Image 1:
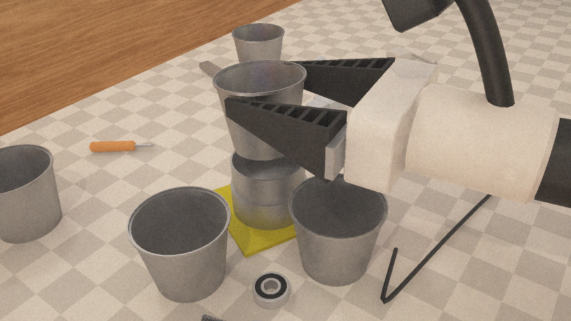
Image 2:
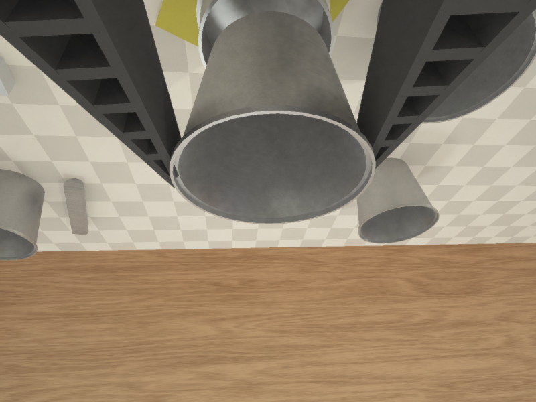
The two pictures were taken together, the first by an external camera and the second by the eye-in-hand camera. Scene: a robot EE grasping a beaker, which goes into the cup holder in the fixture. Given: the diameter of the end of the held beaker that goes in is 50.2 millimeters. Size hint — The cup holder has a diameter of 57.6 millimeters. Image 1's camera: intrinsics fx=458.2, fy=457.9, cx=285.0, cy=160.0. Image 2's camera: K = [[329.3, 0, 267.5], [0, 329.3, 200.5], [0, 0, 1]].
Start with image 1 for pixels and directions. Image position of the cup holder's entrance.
[267, 157]

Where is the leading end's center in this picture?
[266, 144]

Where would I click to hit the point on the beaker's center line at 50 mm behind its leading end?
[260, 84]

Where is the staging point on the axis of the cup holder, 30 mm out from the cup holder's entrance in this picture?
[266, 125]

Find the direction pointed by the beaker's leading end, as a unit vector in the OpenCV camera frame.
[0.06, 0.86, 0.51]

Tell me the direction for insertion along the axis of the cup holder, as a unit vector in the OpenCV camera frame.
[0.02, 0.81, 0.58]

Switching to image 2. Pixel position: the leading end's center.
[269, 69]

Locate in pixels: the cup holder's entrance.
[266, 49]

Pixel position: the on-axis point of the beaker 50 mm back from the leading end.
[271, 165]

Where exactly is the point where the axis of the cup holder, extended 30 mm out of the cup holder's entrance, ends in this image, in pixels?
[271, 93]

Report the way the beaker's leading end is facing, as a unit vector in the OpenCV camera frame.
[-0.02, -0.88, 0.48]

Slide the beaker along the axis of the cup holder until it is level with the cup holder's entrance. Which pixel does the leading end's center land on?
[267, 51]

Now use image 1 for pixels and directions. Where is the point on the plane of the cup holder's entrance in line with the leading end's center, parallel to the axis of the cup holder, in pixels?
[266, 157]

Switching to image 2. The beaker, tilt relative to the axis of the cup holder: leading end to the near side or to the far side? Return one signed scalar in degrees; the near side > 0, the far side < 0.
4

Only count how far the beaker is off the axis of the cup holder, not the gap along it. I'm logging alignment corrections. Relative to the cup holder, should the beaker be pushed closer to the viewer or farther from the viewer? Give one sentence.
It should be pushed closer to the viewer.

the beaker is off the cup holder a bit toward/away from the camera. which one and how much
away, 0.9 mm

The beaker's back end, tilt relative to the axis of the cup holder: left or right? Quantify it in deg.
Left, 3 degrees

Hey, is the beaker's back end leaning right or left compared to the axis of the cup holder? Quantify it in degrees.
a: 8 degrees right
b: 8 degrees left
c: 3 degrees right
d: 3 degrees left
d
